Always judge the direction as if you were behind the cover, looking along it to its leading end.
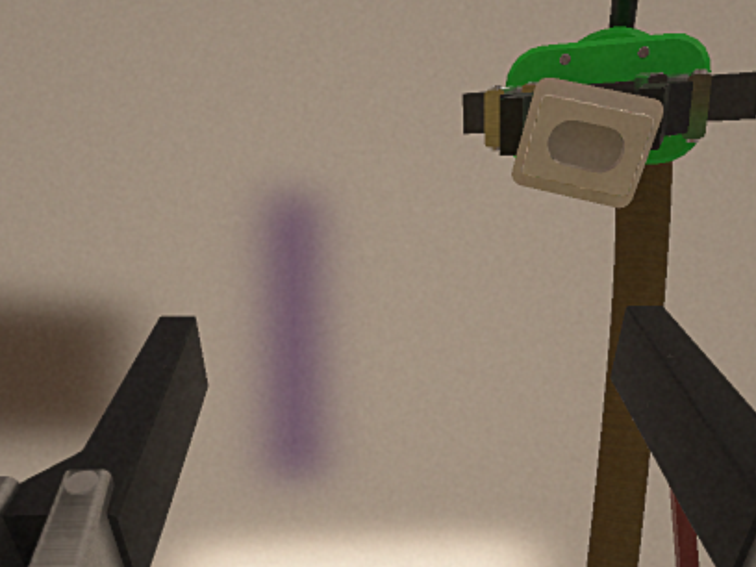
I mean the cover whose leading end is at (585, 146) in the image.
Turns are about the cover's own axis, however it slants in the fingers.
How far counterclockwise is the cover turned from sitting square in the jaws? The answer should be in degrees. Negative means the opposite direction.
15
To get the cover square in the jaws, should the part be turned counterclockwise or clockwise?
Clockwise
